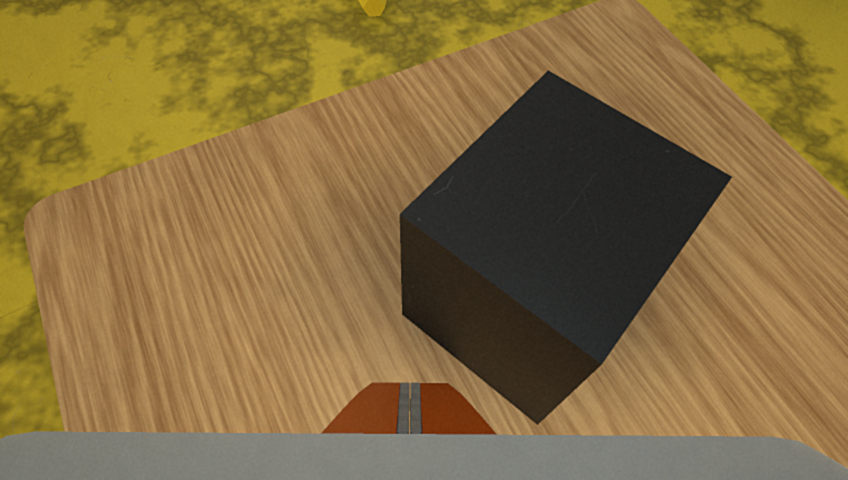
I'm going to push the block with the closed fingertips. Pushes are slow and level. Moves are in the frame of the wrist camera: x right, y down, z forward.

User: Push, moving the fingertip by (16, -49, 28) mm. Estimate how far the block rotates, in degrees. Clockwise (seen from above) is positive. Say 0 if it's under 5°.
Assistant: 30

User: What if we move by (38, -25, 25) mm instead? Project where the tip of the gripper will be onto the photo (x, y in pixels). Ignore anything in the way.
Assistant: (543, 294)

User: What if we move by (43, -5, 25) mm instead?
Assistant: (559, 362)

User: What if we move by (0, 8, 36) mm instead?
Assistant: (412, 395)
